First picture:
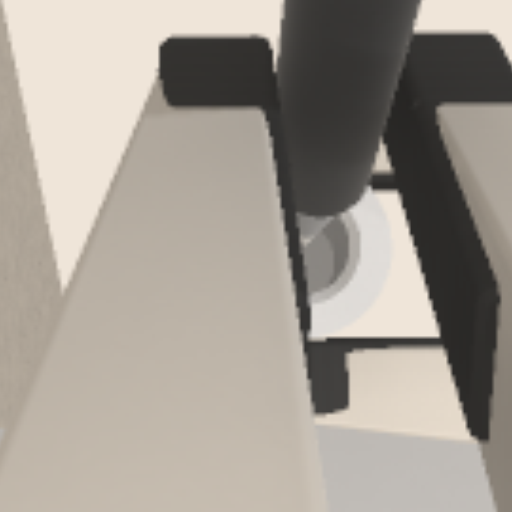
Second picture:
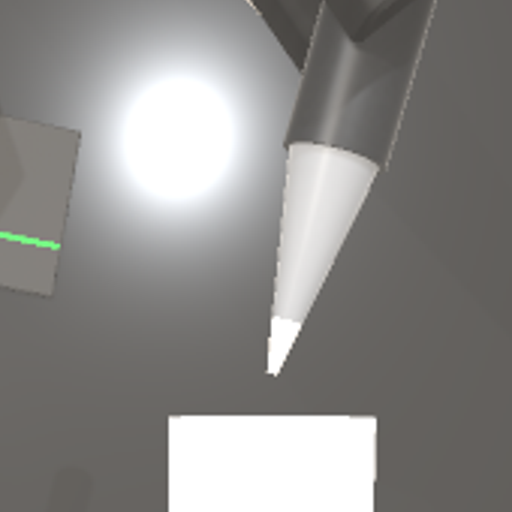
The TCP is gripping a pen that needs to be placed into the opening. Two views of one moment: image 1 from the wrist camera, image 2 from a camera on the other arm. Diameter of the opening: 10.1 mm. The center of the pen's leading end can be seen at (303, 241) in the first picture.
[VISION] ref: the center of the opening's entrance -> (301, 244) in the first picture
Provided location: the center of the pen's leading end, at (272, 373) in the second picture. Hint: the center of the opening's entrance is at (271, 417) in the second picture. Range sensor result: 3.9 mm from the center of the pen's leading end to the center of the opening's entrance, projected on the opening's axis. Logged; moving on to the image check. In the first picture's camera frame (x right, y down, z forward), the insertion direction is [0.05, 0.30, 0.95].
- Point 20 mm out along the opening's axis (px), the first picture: (309, 227)
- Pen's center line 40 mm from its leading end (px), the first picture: (339, 59)
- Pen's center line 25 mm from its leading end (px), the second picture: (353, 88)
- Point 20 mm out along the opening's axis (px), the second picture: (275, 188)
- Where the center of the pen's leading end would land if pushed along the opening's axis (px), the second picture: (271, 417)
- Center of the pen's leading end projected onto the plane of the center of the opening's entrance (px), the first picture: (302, 244)
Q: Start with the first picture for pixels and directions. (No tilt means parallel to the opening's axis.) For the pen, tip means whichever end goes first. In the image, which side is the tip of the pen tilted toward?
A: Left
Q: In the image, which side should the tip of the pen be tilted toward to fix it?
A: Right
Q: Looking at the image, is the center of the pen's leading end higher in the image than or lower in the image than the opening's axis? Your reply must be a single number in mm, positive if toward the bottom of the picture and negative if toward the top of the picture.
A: 0
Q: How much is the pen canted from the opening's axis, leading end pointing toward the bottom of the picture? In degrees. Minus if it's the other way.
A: +15
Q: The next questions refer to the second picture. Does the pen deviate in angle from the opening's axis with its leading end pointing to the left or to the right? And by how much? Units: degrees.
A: Left, 15 degrees
